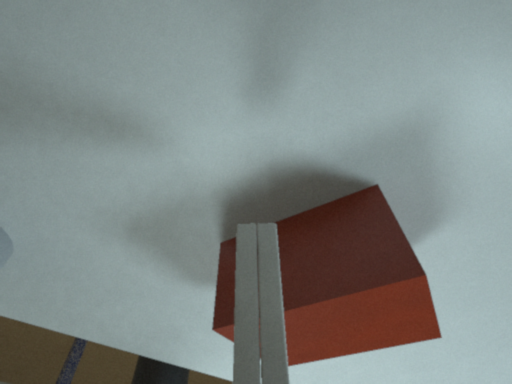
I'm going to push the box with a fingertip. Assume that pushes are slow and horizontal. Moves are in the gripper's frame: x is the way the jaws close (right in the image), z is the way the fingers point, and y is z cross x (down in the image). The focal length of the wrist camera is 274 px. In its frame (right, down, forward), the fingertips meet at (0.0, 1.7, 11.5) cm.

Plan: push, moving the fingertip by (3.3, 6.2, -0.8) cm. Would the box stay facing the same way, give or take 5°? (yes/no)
yes

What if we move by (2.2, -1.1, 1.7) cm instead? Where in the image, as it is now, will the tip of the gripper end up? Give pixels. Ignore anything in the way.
(307, 181)

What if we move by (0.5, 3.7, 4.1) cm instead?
(263, 205)

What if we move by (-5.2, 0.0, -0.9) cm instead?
(127, 255)

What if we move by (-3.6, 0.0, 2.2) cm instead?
(179, 193)

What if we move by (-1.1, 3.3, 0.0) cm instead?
(236, 266)

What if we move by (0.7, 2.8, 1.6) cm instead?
(269, 233)

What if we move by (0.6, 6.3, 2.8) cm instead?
(265, 245)

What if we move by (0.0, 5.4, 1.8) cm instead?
(257, 253)
